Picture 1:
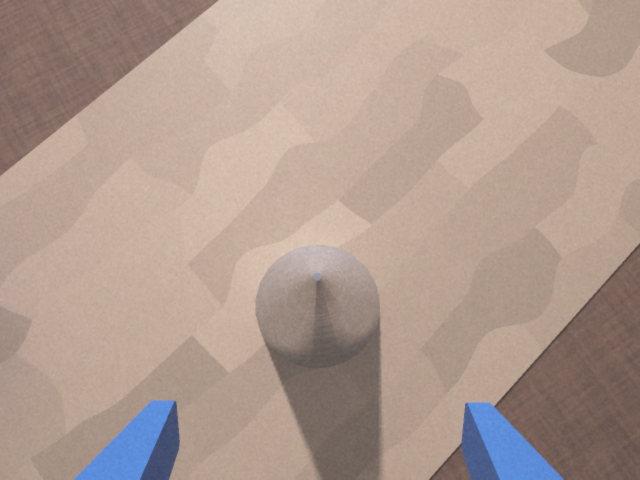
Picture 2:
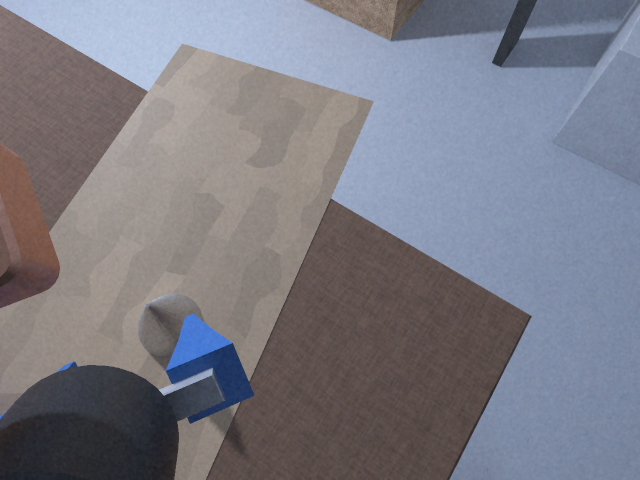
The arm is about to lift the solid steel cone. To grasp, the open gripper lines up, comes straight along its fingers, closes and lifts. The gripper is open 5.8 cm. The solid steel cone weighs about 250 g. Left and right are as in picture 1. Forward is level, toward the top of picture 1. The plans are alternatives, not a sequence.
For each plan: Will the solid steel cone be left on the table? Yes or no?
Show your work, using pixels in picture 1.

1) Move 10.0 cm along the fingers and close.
Open fingertips: (241, 253) and (401, 254)
Their height above the table: 2.0 cm
Way in: clear.
The fingers overlap it by 3.3 cm from their tips.
They meet a corner or a slope.
That's too steep for friction to hold.
Answer: Yes

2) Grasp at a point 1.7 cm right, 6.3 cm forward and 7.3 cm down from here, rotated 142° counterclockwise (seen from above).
Open fingertips: (303, 184) and (435, 282)
Their height above the table: 2.9 cm
Way in: clear.
Between the pads: nothing. They close 1.4 cm short of it.
Answer: Yes
